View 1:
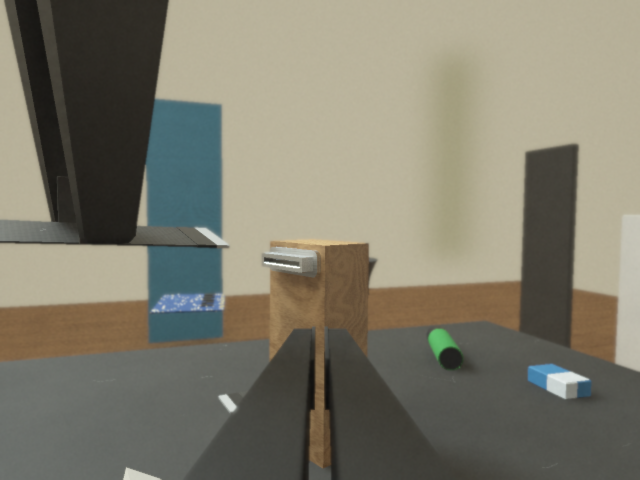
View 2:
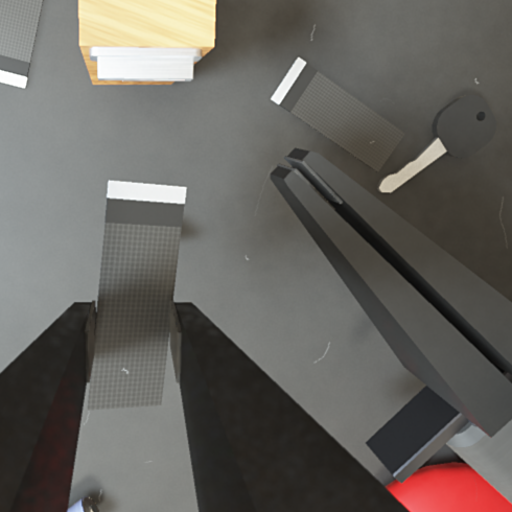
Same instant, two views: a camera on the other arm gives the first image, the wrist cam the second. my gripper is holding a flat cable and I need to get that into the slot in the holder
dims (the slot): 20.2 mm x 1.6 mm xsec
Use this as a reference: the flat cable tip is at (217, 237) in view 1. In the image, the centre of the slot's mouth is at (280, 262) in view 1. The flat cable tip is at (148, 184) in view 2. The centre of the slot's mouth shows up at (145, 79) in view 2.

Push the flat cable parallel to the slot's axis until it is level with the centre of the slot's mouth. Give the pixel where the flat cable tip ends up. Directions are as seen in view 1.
(281, 235)
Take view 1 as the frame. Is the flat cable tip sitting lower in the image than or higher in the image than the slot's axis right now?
Higher
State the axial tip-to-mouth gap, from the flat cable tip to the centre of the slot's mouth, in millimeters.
25.5
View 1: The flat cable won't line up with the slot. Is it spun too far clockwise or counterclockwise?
It's spun 14° too far clockwise.
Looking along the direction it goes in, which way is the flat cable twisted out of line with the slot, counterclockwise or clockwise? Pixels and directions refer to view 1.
It's twisted 14° clockwise out of line.
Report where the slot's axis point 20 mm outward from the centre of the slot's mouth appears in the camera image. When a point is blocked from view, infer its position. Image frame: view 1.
(231, 266)
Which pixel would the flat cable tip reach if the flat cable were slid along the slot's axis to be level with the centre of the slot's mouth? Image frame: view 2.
(148, 74)
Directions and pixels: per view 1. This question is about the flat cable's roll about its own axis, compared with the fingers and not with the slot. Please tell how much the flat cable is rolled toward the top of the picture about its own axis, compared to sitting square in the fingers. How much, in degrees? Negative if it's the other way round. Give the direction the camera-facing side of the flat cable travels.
-17
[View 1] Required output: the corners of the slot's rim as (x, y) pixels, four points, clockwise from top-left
(264, 257), (298, 262), (298, 267), (264, 262)
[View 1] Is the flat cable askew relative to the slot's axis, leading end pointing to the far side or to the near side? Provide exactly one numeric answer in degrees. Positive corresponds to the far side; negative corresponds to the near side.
-6
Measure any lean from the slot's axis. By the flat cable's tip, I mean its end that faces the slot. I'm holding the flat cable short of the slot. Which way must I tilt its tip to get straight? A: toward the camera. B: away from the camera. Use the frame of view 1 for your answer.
B
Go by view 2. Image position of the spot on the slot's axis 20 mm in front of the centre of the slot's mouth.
(144, 159)
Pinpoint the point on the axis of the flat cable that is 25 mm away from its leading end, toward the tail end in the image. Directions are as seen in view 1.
(134, 235)
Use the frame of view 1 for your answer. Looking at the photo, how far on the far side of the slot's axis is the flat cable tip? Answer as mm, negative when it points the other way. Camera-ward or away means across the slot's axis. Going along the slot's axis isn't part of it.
-1.1
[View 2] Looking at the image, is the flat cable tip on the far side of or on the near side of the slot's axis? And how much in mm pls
9.5 mm to the near side
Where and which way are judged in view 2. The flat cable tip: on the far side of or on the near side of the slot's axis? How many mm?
9.5 mm to the near side
